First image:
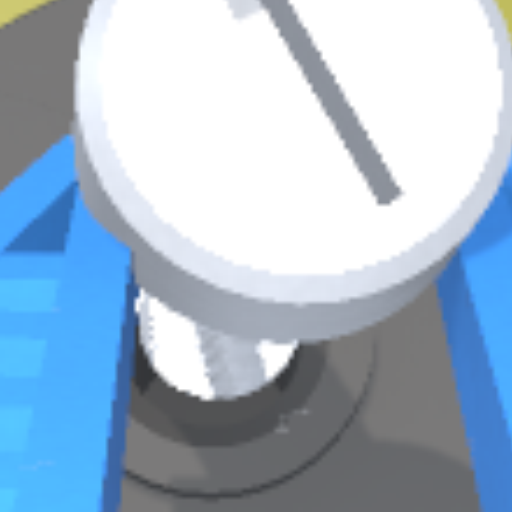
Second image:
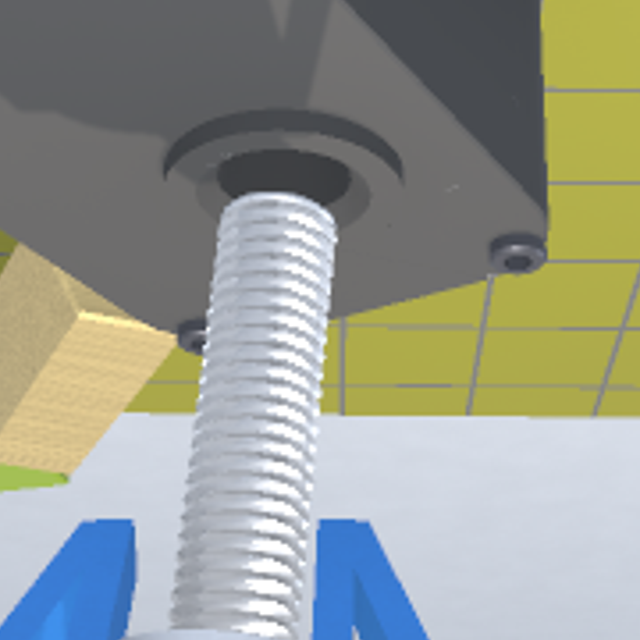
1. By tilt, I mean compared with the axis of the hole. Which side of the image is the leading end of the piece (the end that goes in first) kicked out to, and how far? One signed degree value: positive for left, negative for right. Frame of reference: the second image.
-4°

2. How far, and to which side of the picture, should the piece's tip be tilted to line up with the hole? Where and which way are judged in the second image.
4° to the left

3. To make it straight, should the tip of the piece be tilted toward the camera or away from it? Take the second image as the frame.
The tip should be tilted 3° toward the camera.

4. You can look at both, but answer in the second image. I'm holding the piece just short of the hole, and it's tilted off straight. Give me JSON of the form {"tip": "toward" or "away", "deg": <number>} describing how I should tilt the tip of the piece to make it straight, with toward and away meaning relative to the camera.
{"tip": "toward", "deg": 3}

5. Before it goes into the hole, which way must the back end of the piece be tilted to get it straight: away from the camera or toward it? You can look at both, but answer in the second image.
The back end must be tilted 3° away from the camera.
